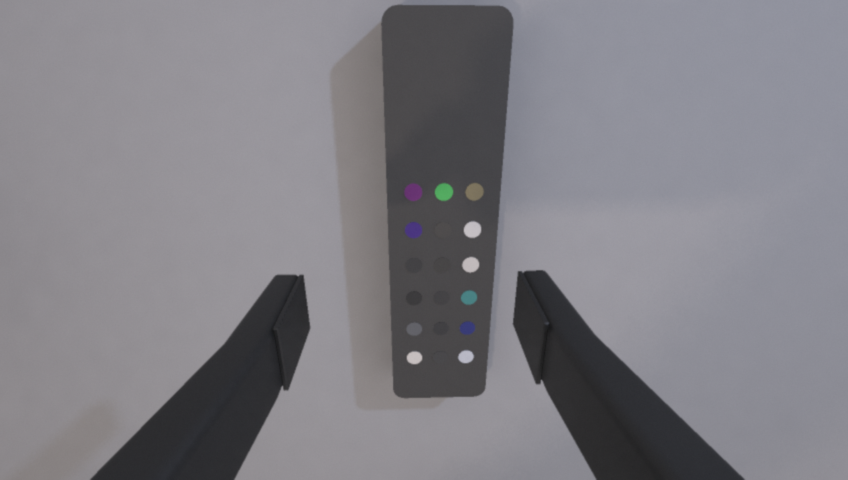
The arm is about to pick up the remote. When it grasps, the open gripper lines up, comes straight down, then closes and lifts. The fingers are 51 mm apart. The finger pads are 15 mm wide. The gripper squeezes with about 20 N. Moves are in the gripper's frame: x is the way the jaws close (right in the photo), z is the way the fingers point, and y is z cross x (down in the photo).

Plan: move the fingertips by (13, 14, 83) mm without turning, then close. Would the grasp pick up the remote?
Yes.

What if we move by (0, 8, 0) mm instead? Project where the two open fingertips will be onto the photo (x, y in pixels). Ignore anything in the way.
(310, 330) and (512, 326)

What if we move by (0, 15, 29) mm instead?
(331, 293) and (490, 290)

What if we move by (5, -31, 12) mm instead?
(323, 165) and (532, 163)

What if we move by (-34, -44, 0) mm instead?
(111, 119) and (366, 117)

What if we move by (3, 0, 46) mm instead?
(344, 230) and (492, 228)

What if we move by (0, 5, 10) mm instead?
(317, 298) and (505, 295)

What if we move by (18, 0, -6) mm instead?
(379, 313) and (595, 309)
